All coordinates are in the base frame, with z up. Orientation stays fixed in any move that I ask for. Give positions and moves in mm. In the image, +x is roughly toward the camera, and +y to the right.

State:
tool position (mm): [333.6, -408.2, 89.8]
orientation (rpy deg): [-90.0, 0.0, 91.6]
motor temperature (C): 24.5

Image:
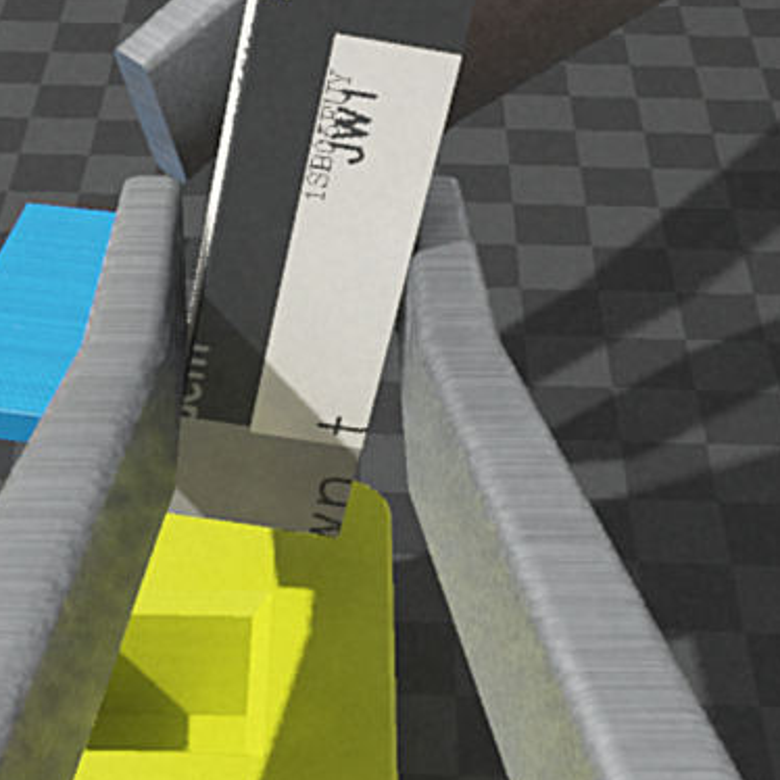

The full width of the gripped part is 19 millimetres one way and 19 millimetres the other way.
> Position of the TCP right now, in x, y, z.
[333.6, -408.2, 89.8]
